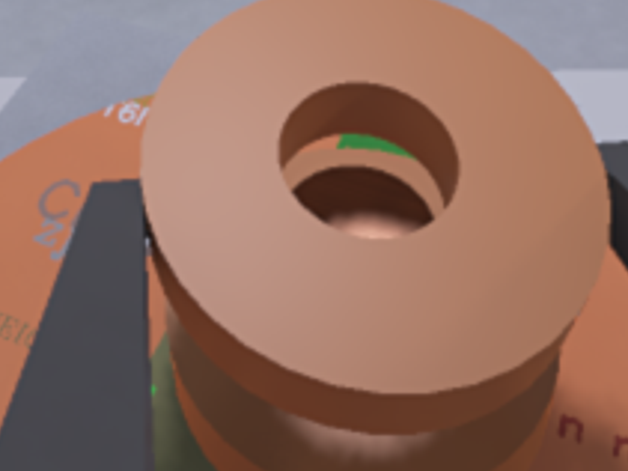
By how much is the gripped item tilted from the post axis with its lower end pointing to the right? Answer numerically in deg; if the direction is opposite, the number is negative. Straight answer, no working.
-5

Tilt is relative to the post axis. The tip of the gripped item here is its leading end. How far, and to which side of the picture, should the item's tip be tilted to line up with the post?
5° to the right

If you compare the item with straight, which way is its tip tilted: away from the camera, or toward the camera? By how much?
Away from the camera, 8 degrees

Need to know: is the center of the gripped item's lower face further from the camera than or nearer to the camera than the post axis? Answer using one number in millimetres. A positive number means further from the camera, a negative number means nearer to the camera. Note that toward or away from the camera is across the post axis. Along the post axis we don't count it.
-2

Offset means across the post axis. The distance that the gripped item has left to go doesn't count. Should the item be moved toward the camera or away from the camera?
away from the camera
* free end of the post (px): [356, 227]
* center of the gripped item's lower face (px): [359, 206]
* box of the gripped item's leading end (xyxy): [146, 38, 584, 435]
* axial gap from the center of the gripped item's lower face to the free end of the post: 7 mm
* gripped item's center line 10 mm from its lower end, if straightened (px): [359, 151]
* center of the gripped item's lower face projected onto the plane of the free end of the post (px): [358, 239]
